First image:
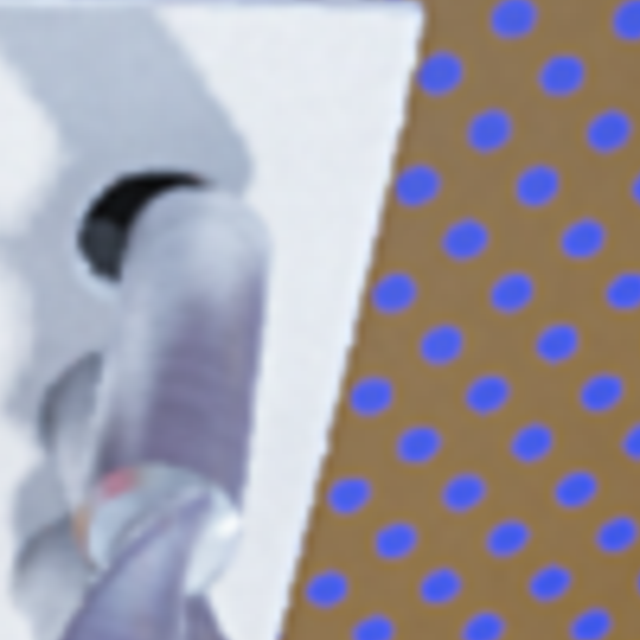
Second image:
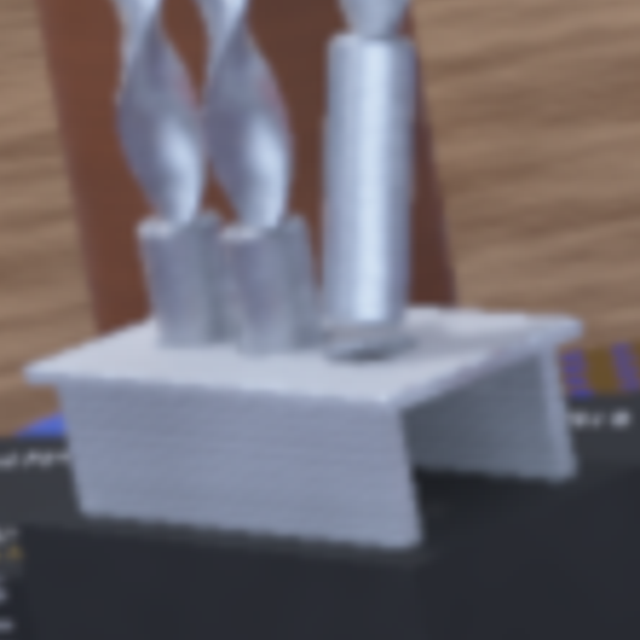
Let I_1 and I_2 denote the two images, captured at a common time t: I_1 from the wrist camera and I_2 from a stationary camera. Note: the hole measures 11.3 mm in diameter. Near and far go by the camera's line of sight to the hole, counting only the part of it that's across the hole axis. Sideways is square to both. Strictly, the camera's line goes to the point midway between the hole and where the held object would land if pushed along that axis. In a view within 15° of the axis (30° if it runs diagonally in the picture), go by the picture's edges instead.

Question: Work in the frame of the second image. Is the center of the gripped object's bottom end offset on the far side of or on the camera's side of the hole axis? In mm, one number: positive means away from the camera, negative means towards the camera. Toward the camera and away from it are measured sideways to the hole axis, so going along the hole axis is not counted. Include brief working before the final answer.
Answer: The second image: leading end at [363, 326], hole at [371, 349]
The first image: leading end at [202, 243], hole at [152, 238]
Let g be the gap along the axis, d the offset away from the second image's camera, and s the offset to the right in the second image
s ≈ -0.5 mm
In the second image it looks 3.0 mm out along the axis: 0.97 g + 0.23 d = 3.0
In the first image it looks 3.4 mm across the axis (right is positive): -0.93 d - 0.37 s = 3.4
Solving: g = 3.9 mm, d = -3.5 mm
So: -3.5

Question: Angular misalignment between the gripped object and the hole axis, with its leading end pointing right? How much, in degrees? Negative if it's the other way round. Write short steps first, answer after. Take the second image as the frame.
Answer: Leading end at [363, 326]
30 mm back along its center line: [371, 93]
If it were straight, that would be at [323, 99]
The difference has a component of 48.5 px right
At about 7.84 px/mm, that's 48.5 / 7.84 = 6.2 mm
Its tail end leans asin(6.2 / 30) = 12° that way, so its leading end points left
So: -12

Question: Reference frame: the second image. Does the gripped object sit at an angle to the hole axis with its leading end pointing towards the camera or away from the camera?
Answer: towards
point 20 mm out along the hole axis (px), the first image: [206, 392]
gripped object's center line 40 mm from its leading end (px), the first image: [151, 567]
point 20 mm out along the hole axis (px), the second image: [345, 200]
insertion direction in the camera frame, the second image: [0.12, 0.95, 0.29]
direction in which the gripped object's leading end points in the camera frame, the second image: [-0.04, 1.00, 0.05]
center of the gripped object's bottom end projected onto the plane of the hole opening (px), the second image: [368, 356]
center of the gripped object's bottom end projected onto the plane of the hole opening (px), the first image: [191, 214]
